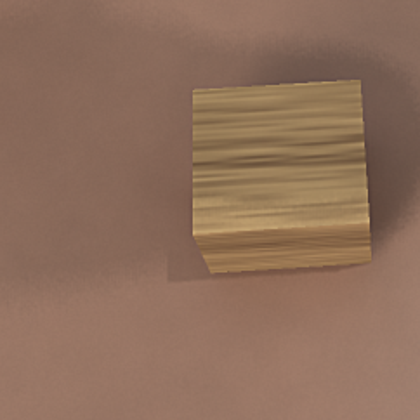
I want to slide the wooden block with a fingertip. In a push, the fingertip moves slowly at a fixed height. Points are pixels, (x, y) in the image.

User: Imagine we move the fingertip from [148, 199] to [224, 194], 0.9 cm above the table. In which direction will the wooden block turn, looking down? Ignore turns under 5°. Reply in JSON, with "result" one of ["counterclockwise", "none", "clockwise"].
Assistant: {"result": "none"}
